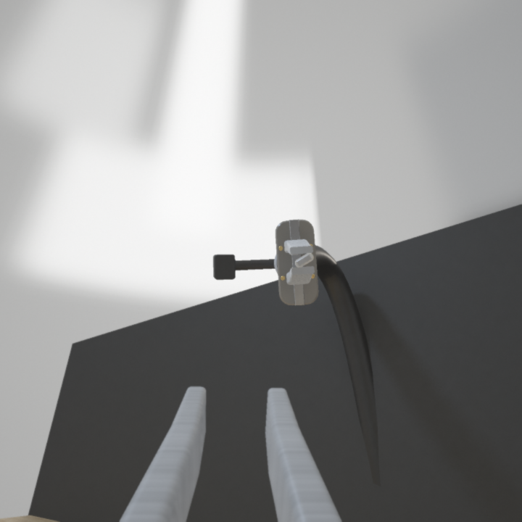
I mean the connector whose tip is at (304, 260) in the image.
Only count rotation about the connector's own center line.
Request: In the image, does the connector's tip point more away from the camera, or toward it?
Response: Toward
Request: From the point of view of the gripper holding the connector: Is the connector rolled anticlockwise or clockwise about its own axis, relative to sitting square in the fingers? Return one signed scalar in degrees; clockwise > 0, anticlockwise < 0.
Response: 27
